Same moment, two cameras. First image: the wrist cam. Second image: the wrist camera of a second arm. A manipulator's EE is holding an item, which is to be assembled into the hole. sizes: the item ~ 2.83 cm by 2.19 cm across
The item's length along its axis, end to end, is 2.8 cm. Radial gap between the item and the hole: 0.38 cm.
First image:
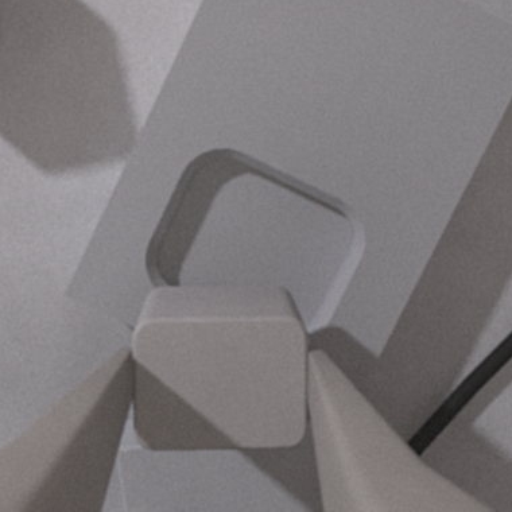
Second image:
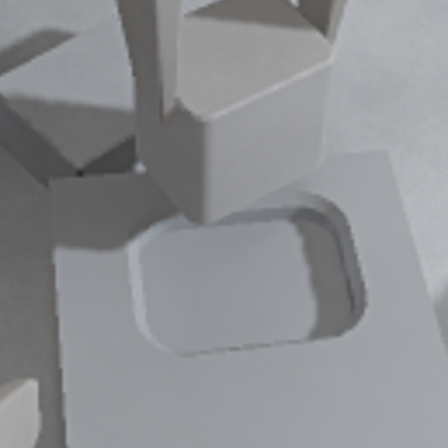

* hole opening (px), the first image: (255, 250)
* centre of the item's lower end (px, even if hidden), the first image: (219, 342)
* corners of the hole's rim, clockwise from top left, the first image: (205, 145), (368, 223), (303, 352), (143, 277)
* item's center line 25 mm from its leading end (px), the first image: (220, 380)
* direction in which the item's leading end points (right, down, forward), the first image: [-0.04, -0.08, 1.00]
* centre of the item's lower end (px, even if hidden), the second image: (230, 156)
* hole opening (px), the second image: (246, 268)
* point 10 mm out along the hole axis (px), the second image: (248, 232)
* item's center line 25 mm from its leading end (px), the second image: (234, 58)
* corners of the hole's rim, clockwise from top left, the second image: (134, 214), (331, 195), (363, 325), (150, 350)
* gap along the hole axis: 10.2 mm
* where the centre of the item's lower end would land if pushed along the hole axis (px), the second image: (229, 194)
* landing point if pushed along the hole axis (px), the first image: (220, 327)

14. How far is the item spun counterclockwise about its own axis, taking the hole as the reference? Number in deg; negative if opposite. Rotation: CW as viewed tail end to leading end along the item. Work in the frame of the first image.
+26

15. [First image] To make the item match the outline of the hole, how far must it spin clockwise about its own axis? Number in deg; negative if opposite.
+26

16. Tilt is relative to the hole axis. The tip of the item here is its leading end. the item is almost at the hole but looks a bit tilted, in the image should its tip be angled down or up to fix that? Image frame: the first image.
its tip should be angled up.

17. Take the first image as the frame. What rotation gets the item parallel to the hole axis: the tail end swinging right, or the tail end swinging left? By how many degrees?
left, 1°

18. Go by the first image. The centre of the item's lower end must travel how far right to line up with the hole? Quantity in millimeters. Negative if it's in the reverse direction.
+7.0

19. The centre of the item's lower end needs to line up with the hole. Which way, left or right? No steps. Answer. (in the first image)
right

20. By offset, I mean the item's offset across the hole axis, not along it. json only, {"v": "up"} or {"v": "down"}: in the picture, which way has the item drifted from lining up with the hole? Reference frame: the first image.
{"v": "down"}

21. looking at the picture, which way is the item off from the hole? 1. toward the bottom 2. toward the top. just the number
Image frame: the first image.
1

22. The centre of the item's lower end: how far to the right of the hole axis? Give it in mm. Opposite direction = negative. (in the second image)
-3.6

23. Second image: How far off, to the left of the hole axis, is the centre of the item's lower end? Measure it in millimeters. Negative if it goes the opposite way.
+3.6
